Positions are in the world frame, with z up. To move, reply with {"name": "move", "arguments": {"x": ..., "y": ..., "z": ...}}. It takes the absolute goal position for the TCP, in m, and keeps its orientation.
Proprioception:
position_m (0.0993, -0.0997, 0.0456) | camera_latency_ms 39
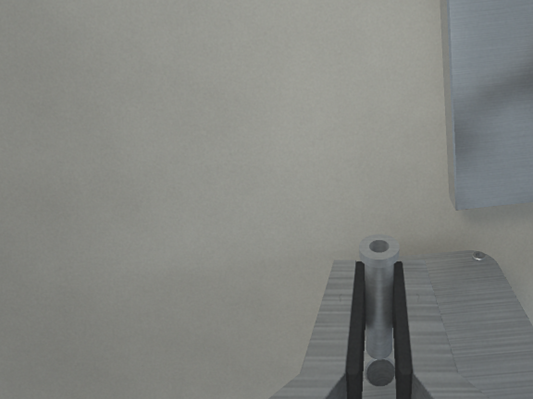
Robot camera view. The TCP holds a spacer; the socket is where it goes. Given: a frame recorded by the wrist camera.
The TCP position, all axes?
(0.0993, -0.0997, 0.0456)
